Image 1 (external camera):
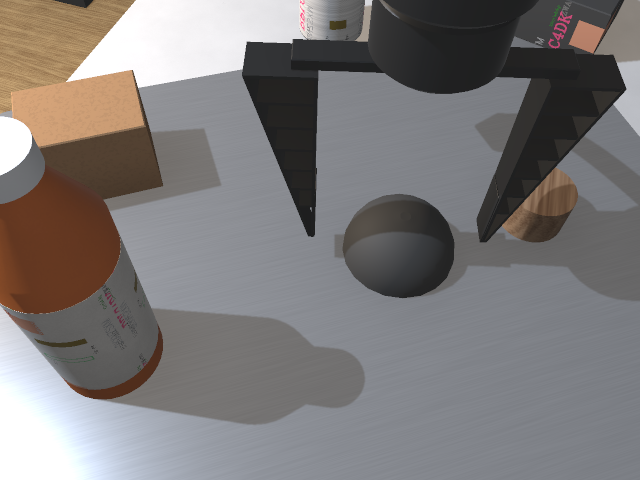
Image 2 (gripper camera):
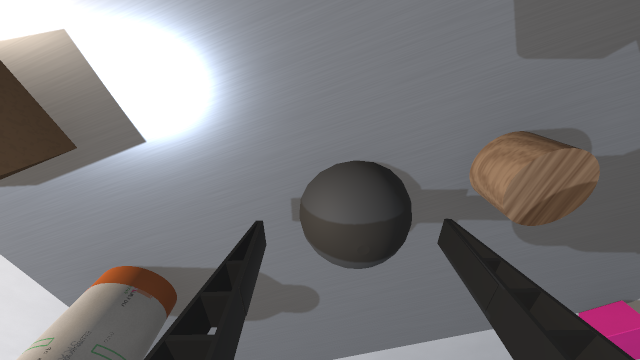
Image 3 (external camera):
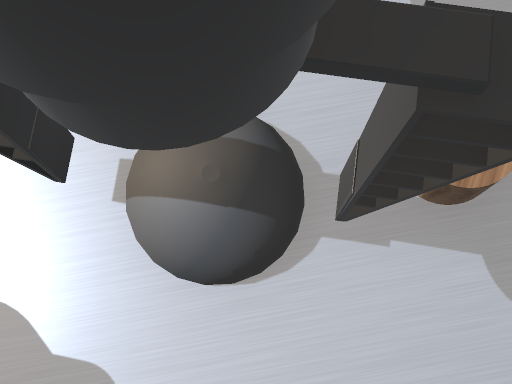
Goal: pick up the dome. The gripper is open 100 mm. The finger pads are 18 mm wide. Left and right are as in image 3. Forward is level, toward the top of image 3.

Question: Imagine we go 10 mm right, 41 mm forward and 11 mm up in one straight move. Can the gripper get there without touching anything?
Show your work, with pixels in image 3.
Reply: Path of the gripper's tip: [203, 178] to [229, 62]
Height above the table: 22 mm to 34 mm
Nothing is in the way.
Answer: Yes.
